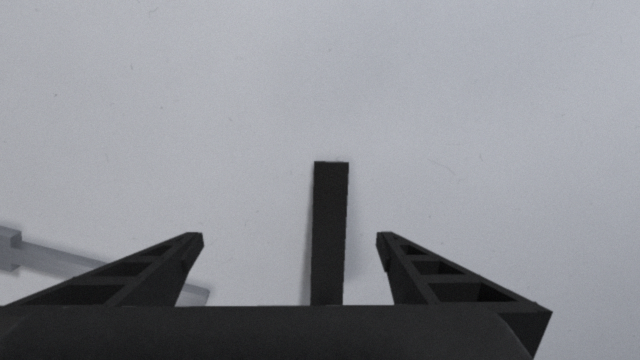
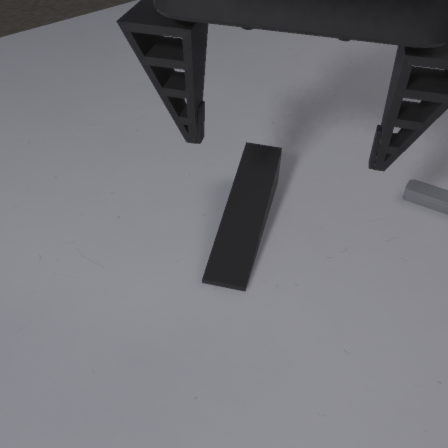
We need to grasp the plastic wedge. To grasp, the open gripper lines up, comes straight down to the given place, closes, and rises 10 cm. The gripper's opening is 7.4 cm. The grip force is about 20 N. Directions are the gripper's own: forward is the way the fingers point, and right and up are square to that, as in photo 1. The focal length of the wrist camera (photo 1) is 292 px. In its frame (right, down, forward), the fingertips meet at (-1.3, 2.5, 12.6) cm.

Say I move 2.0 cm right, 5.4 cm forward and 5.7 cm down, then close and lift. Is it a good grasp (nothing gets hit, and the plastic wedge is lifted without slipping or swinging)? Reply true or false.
false

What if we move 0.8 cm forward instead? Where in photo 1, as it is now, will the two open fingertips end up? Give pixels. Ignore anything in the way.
(209, 229) and (372, 228)

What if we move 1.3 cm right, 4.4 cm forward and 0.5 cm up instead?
(254, 187) and (385, 187)

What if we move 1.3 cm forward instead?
(213, 223) and (370, 223)

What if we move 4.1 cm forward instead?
(229, 197) and (361, 197)

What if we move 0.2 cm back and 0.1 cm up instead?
(201, 239) and (377, 238)

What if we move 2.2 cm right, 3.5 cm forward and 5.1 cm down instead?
(272, 276) and (393, 276)
